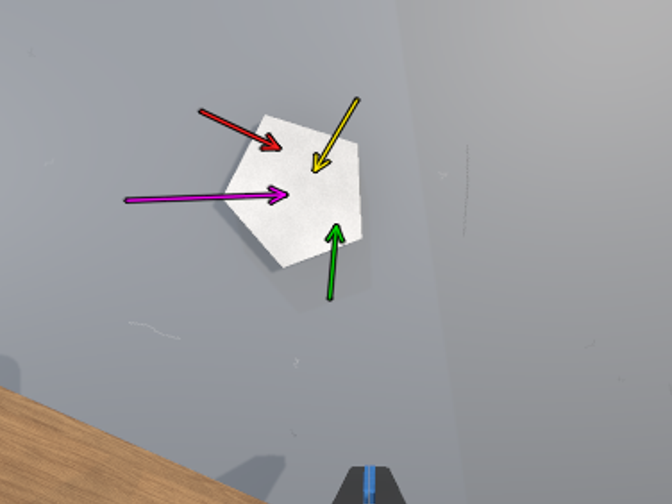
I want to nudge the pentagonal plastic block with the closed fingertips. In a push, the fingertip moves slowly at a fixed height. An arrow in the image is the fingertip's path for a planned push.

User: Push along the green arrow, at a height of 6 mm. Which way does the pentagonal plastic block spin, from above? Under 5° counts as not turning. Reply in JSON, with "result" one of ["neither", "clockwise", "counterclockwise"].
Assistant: {"result": "counterclockwise"}
